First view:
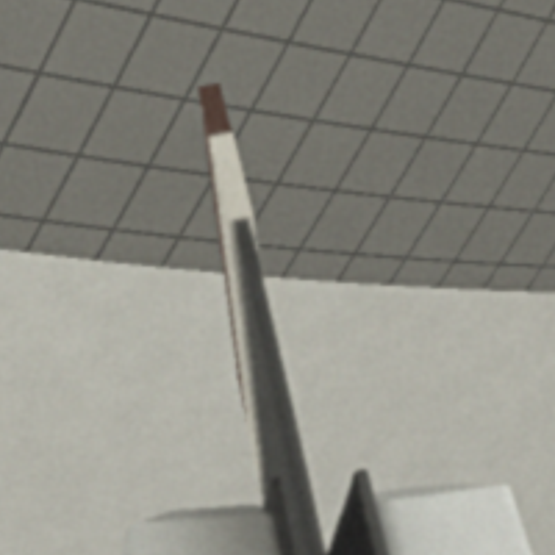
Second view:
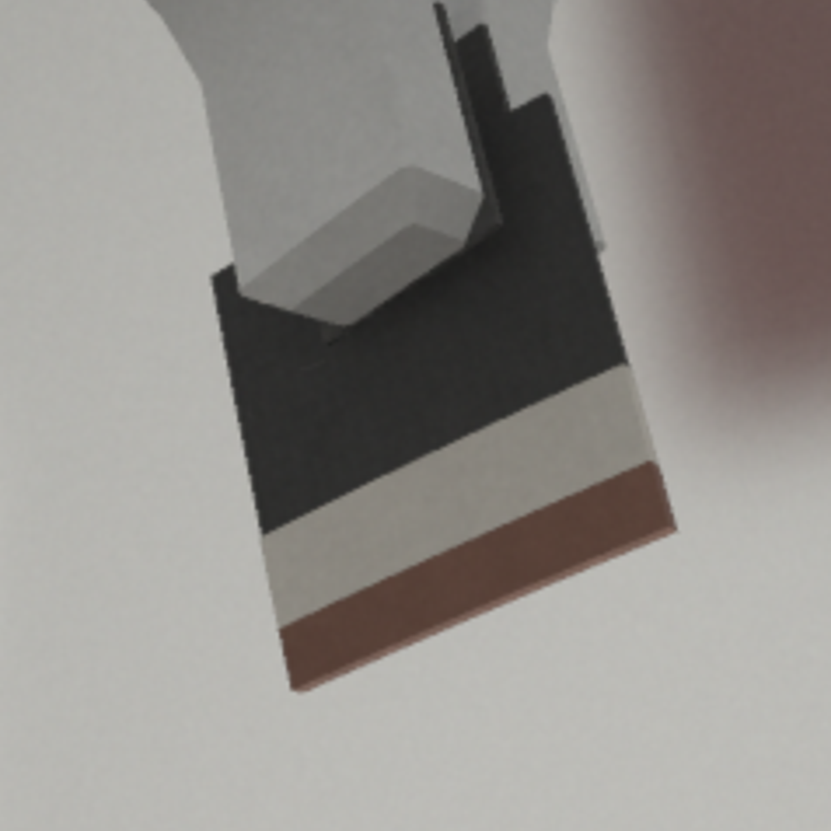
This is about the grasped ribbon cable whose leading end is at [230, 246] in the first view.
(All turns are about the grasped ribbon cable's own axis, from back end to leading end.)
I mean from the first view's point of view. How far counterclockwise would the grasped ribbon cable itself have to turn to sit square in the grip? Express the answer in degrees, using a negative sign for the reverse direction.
-12
